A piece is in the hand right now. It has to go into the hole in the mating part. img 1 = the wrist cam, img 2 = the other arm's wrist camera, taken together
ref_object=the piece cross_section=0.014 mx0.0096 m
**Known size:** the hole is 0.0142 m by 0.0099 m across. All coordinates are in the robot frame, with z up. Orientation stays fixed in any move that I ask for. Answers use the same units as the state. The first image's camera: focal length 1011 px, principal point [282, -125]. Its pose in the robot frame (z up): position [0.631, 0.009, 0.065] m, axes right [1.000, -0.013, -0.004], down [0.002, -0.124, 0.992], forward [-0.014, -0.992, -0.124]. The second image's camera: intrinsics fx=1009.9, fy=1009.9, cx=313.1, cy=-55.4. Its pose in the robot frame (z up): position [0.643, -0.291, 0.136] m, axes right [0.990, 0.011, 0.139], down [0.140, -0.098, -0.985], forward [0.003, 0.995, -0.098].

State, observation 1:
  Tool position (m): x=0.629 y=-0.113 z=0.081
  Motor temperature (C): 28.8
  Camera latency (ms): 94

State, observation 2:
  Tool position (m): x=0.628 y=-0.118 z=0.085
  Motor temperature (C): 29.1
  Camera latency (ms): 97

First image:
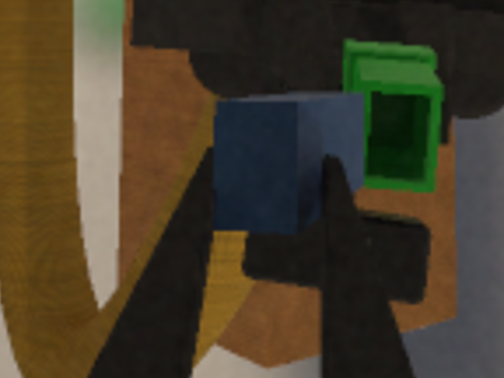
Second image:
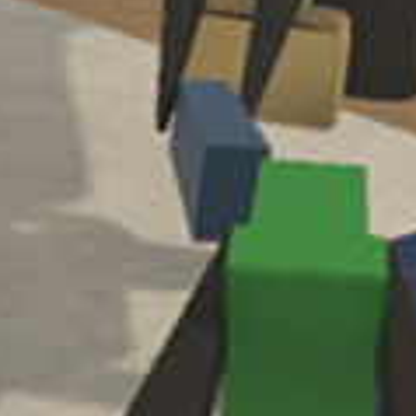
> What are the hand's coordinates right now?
x=0.628 y=-0.118 z=0.085
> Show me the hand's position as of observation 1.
x=0.629 y=-0.113 z=0.081
